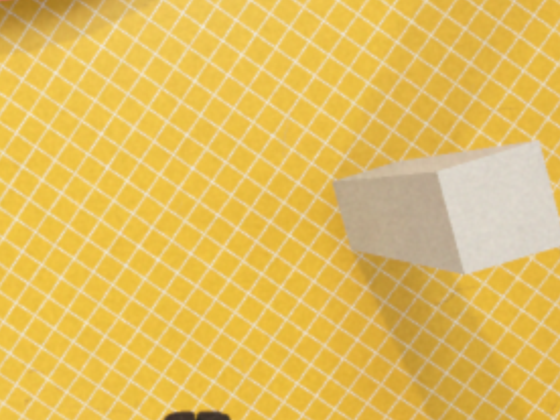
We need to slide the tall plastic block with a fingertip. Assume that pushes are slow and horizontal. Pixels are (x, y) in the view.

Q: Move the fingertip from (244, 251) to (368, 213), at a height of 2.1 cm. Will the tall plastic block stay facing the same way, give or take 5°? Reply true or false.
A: true
